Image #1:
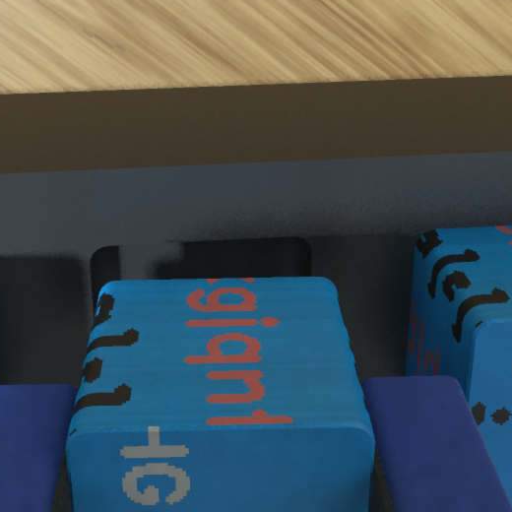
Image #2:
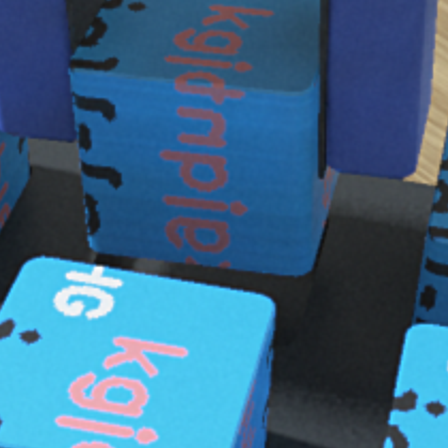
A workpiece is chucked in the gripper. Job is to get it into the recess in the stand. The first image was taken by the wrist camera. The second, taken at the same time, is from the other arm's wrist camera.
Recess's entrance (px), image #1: [203, 336]
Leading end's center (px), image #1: [219, 376]
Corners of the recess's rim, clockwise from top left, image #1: [88, 246], [312, 235], [307, 416], [102, 430]
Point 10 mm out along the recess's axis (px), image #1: [208, 377]
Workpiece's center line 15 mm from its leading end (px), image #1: [220, 451]
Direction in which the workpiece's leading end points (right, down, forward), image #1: [-0.02, -0.36, 0.93]
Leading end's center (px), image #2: [221, 198]
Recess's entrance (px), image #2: [208, 259]
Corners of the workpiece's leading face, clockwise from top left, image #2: [144, 127], [346, 149], [309, 279], [84, 252]
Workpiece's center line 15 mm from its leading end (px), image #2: [218, 112]
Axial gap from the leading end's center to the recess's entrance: 11.2 mm
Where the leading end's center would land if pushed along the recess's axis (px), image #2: [219, 257]
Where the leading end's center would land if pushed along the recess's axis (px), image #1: [213, 330]
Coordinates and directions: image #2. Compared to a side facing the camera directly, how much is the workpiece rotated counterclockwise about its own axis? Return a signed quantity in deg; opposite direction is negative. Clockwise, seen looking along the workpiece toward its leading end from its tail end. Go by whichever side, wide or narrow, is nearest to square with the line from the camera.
-14
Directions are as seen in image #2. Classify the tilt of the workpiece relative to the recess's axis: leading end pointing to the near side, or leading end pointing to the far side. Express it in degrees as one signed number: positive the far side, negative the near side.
-1
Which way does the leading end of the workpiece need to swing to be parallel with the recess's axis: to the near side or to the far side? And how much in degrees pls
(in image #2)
1° to the far side
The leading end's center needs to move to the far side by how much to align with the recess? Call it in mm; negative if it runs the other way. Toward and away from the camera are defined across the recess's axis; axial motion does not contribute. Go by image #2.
-0.5
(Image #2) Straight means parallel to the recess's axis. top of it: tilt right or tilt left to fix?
right
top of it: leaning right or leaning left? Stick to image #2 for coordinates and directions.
left
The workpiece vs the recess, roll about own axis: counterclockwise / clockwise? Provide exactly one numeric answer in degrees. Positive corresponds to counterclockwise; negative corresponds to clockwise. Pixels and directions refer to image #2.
0
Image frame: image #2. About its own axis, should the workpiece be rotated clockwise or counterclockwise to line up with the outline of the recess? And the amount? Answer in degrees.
0°
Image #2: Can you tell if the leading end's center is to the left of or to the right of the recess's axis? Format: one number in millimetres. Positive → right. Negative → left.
1.7
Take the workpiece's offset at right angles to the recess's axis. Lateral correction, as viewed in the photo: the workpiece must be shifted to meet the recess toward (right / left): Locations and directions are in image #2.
Left
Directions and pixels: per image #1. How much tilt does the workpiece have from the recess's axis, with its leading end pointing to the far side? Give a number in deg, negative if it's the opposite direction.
0
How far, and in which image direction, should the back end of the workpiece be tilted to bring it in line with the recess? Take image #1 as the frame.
4° to the right
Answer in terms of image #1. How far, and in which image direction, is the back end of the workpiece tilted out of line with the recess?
4° to the left
